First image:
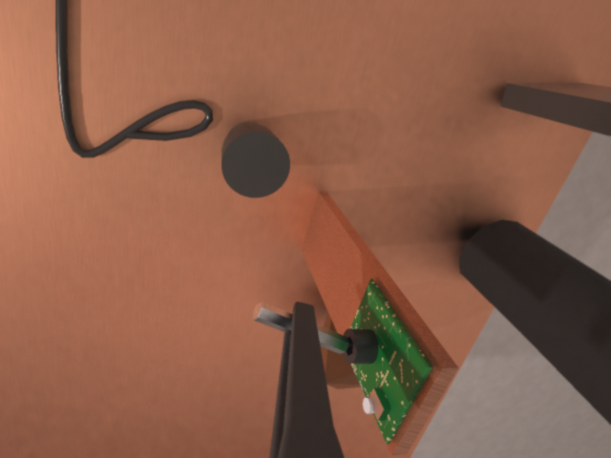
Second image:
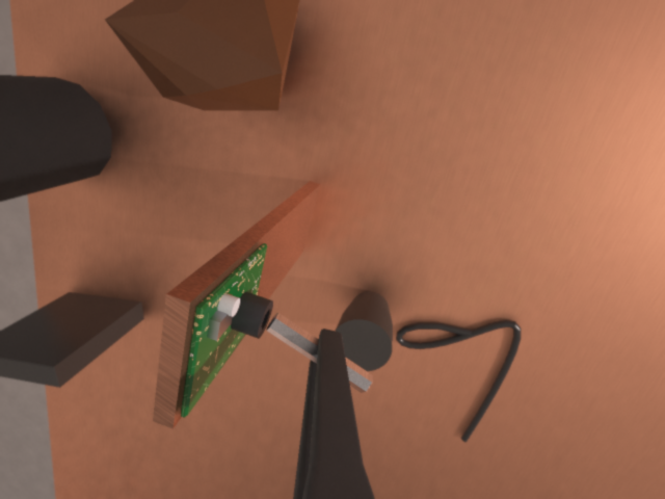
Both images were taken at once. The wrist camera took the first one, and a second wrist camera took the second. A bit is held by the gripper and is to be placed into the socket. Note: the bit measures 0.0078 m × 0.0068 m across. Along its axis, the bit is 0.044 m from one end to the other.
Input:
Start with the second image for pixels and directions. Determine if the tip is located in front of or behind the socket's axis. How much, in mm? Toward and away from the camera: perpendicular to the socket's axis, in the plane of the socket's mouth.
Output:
Behind, 0.2 mm

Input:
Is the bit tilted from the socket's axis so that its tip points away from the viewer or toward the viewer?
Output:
Toward

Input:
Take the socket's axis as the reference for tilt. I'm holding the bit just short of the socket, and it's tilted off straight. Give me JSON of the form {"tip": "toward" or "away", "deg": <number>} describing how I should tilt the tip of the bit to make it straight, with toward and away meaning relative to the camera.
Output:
{"tip": "away", "deg": 15}

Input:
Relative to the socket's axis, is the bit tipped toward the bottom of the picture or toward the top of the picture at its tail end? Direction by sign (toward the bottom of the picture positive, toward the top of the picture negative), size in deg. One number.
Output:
14

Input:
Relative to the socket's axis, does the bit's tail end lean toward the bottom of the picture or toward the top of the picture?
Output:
Down
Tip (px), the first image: [344, 345]
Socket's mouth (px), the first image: [349, 346]
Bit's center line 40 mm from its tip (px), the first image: [265, 313]
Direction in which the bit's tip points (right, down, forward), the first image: [0.81, 0.44, 0.40]
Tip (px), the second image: [271, 320]
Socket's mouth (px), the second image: [265, 319]
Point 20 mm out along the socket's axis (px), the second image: [317, 337]
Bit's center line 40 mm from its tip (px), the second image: [359, 379]
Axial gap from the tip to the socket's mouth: 2.2 mm
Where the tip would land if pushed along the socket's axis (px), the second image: [266, 318]
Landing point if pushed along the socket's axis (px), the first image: [348, 345]

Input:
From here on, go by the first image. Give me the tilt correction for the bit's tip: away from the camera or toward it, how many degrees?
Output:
Toward the camera, 12°

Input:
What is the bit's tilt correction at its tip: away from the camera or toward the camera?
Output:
The tip needs 12° toward the camera.
